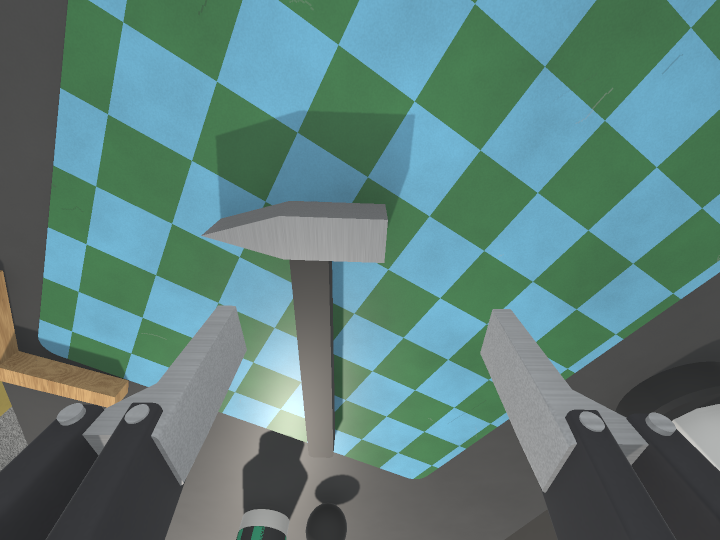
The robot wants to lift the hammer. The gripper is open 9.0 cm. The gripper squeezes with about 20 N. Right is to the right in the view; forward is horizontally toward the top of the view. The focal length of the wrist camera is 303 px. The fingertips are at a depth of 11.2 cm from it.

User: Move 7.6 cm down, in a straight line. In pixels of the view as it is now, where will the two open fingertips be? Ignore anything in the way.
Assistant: (287, 241) and (441, 243)

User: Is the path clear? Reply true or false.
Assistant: false

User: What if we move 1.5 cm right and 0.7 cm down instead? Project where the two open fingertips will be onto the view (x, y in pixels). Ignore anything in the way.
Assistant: (286, 318) and (519, 321)

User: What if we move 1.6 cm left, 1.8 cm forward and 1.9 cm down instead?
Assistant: (209, 261) and (438, 264)
